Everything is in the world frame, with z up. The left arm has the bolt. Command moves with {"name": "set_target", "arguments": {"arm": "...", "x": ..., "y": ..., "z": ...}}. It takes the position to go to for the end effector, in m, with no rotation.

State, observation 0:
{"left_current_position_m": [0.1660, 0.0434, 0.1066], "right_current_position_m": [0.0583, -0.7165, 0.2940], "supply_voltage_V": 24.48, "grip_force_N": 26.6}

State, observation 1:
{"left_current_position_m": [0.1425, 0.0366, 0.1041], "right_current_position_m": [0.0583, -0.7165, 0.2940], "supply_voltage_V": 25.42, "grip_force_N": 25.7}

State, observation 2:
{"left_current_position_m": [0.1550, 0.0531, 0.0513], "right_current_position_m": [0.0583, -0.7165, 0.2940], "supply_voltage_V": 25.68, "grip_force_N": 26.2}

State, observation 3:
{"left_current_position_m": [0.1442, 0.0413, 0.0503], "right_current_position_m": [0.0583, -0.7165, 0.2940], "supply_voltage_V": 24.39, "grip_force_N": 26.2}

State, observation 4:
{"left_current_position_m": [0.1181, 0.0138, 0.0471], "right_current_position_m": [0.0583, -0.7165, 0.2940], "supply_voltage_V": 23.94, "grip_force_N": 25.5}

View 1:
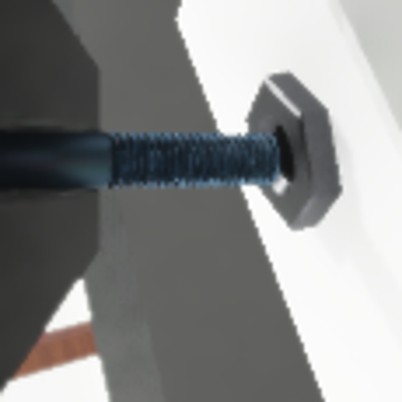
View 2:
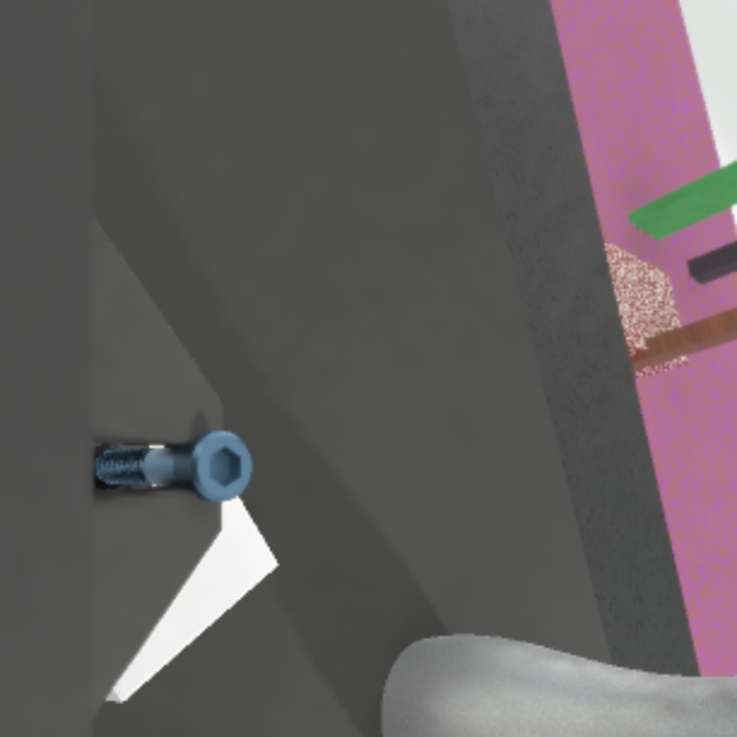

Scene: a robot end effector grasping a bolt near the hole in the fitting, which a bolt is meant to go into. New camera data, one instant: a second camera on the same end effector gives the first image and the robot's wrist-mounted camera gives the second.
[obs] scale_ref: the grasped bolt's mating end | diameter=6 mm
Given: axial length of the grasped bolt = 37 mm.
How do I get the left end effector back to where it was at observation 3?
{"name": "set_target", "arguments": {"arm": "left", "x": 0.1442, "y": 0.0413, "z": 0.0503}}
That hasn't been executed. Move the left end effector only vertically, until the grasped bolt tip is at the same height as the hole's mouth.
{"name": "set_target", "arguments": {"arm": "left", "x": 0.1181, "y": 0.0138, "z": 0.0463}}
